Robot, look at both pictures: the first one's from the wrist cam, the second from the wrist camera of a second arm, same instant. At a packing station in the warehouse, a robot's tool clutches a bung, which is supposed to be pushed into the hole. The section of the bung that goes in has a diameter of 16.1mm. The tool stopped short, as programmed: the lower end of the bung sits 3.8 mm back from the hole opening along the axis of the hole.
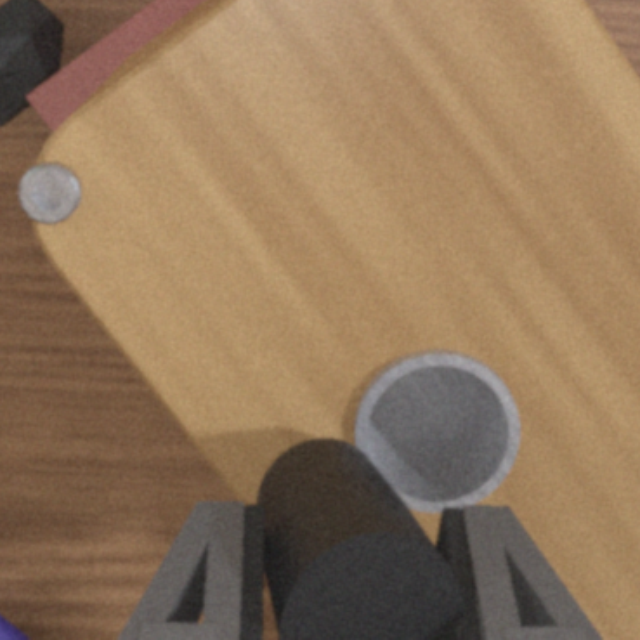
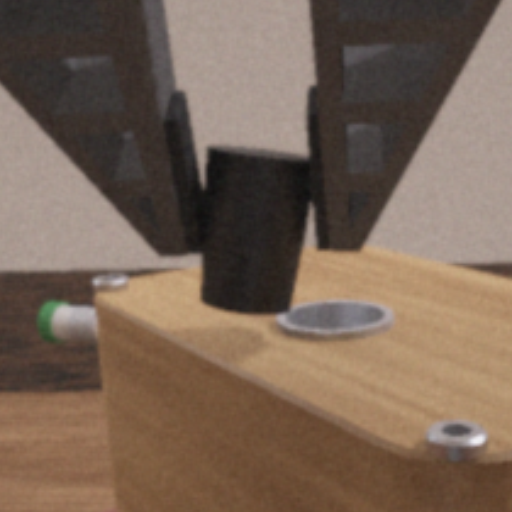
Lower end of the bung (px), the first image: (319, 500)
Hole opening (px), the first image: (438, 434)
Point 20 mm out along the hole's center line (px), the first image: (469, 533)
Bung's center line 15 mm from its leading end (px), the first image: (351, 573)
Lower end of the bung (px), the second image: (245, 304)
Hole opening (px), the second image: (334, 315)
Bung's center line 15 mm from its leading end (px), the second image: (256, 209)
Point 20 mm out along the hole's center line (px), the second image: (330, 192)
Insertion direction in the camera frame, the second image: [0.04, 0.97, 0.25]
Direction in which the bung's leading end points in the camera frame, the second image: [-0.12, 0.97, 0.20]
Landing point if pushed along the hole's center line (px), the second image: (247, 327)
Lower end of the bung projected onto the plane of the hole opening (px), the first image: (318, 482)
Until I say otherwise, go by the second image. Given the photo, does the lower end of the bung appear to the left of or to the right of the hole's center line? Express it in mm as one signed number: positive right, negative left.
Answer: -14.1
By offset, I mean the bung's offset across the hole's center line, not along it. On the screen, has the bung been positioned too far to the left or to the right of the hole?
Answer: It has been positioned too far to the left.
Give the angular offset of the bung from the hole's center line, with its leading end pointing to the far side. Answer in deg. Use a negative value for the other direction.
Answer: -2
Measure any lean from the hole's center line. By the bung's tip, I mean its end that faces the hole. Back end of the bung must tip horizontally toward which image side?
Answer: Left
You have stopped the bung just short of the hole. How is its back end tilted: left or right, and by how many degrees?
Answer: Right, 9°
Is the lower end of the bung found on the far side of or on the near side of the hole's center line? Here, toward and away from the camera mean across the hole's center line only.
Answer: Near side
